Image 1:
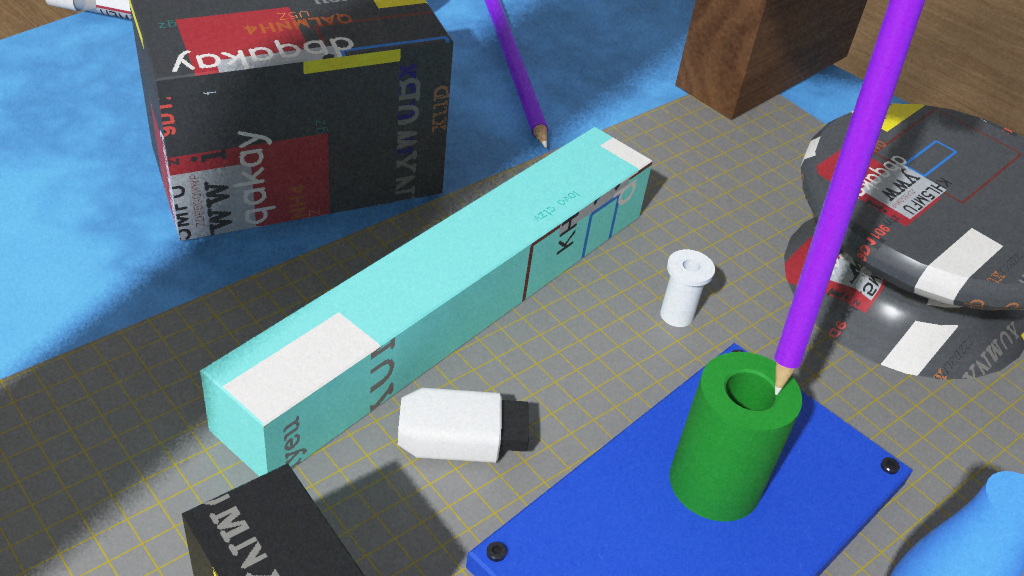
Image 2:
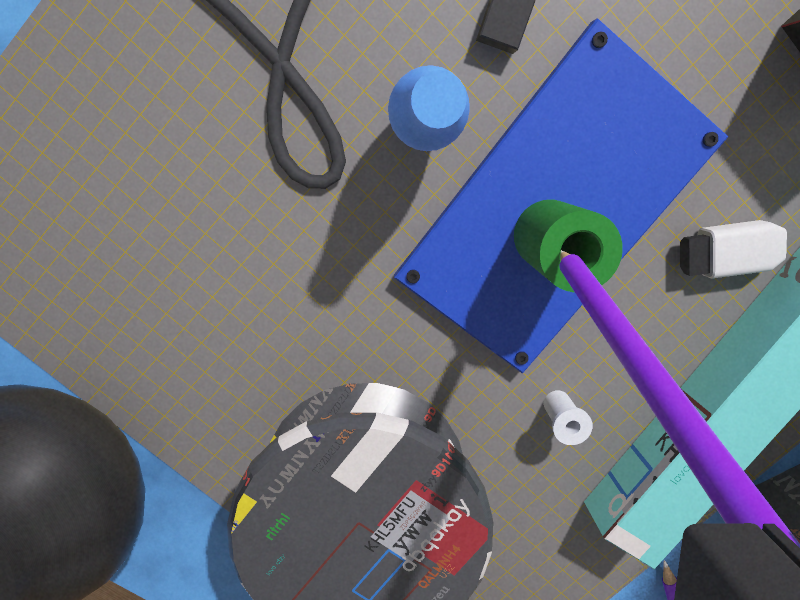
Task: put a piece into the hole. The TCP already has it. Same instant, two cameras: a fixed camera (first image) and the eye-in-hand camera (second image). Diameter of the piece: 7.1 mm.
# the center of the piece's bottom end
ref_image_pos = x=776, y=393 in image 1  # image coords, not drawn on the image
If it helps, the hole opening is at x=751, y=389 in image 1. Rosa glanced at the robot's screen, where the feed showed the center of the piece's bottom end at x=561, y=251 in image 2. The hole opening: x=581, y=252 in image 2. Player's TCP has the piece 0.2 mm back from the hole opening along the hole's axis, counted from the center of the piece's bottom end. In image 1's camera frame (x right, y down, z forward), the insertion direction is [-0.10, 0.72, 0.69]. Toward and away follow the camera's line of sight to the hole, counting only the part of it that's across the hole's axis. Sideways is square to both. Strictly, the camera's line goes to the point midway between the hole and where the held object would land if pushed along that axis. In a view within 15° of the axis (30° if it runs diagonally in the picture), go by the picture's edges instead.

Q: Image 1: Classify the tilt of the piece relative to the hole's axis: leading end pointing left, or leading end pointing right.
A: right
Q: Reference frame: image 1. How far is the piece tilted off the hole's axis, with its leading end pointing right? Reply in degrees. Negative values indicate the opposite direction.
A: 3
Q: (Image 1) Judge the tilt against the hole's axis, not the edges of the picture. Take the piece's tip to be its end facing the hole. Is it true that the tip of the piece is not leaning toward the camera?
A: No
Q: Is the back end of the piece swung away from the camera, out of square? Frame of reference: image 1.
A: Yes
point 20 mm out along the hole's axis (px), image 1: x=771, y=338
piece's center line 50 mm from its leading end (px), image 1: x=829, y=233
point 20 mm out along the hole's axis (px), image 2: x=602, y=264
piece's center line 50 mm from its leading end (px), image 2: x=612, y=323
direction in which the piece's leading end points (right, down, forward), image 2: [-0.01, -0.44, 0.90]
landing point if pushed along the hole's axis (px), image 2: x=561, y=251
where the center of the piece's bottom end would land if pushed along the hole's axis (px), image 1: x=776, y=394
